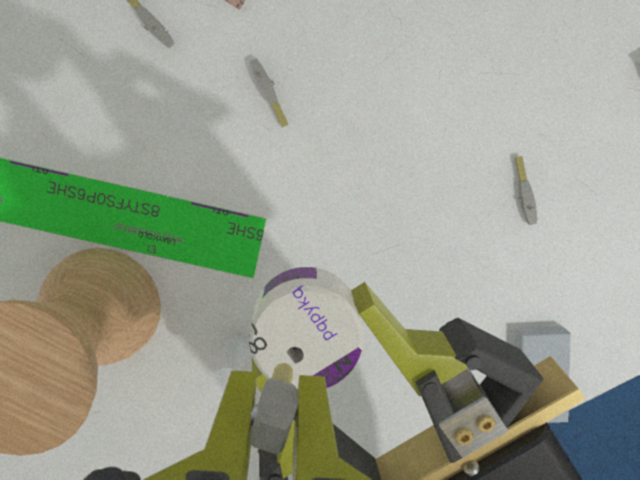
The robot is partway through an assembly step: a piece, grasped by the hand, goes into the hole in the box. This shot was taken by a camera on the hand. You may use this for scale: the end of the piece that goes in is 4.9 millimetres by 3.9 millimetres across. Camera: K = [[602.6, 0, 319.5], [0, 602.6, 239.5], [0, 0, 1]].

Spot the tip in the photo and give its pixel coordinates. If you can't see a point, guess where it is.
[283, 372]
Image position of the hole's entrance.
[294, 355]
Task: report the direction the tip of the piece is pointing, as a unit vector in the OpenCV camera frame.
[-0.01, -0.04, 1.00]
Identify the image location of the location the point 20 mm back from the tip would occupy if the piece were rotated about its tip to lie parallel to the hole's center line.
[279, 414]
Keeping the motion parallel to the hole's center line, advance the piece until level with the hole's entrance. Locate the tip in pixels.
[286, 338]
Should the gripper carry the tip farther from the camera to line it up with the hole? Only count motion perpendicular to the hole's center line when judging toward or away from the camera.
Yes
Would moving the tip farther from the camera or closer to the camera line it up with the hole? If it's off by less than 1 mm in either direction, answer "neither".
Farther
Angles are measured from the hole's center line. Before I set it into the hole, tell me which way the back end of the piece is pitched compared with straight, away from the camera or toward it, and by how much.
Toward the camera by 12°
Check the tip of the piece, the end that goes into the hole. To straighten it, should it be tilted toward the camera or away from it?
Toward the camera
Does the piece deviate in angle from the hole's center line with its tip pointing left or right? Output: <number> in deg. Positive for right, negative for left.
2
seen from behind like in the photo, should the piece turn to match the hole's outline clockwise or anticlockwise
clockwise
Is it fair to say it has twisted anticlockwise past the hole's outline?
Yes
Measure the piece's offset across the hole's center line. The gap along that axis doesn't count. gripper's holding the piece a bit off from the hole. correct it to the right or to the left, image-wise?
to the right
